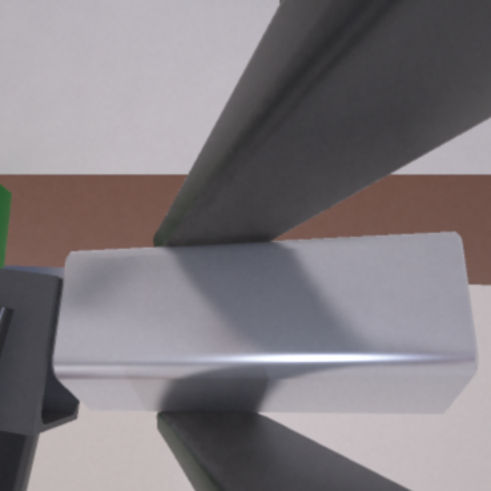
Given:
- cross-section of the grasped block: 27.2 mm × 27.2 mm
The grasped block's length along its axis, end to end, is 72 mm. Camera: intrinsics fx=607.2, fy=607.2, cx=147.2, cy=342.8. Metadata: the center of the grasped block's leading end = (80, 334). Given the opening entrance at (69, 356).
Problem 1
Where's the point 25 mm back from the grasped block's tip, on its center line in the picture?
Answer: (198, 332)
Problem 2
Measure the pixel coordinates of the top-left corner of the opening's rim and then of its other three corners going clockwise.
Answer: (59, 285), (93, 299), (76, 413), (38, 427)
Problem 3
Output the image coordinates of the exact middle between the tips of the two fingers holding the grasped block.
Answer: (201, 332)
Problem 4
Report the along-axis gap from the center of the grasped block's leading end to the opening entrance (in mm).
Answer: 3.1
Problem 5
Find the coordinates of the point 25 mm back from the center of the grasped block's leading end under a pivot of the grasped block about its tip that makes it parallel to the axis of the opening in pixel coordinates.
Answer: (198, 352)
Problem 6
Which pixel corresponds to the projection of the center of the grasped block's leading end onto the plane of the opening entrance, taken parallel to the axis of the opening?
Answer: (66, 332)
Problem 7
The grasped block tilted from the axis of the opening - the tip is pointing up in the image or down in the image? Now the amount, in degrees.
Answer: 9° down
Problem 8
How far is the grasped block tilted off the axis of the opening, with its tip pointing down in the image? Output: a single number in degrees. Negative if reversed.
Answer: 9
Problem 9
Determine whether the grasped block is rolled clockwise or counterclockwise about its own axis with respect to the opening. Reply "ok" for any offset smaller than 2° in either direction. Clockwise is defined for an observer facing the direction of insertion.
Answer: clockwise
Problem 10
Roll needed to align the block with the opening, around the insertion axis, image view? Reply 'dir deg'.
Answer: ccw 21
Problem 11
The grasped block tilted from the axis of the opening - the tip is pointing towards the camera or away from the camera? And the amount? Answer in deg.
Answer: 5° away
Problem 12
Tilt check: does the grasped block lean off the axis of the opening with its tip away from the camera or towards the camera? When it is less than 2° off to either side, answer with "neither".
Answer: away
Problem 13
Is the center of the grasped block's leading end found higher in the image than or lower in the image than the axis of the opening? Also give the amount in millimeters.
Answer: 5.0 mm higher
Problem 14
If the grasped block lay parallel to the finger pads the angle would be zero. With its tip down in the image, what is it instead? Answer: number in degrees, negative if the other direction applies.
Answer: 0
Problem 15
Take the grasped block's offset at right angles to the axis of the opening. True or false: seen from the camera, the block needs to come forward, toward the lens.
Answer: False
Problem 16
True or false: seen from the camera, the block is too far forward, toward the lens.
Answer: True
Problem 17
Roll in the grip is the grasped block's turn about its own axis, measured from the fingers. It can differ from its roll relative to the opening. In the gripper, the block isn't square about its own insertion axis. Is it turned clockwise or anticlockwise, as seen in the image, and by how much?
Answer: clockwise, 24°
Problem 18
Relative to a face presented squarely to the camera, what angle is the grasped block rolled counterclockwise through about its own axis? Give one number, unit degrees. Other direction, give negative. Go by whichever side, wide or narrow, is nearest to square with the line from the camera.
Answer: -24
